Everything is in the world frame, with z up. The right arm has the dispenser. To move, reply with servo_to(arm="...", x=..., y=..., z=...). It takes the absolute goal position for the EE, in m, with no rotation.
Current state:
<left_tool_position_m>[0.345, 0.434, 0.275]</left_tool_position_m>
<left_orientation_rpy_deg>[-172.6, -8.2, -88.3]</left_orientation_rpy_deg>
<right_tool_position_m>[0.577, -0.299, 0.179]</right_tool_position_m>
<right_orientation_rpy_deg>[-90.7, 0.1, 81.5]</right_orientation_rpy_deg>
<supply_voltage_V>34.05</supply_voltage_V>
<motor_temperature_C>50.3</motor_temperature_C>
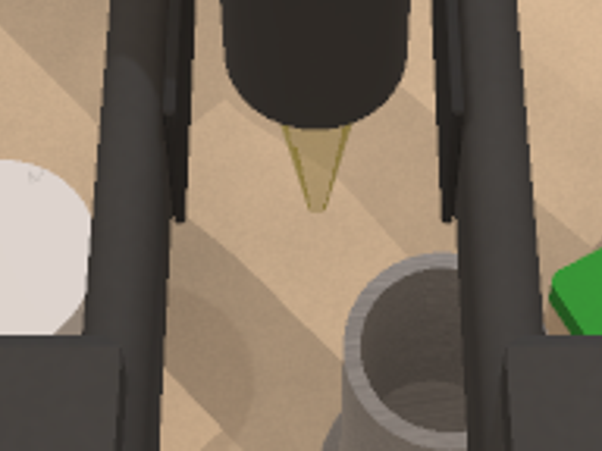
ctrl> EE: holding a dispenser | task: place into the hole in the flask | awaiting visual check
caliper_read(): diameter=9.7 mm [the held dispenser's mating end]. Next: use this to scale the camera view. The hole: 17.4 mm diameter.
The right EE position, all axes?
[0.577, -0.299, 0.179]
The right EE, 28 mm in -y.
servo_to(arm="right", x=0.577, y=-0.327, z=0.179)
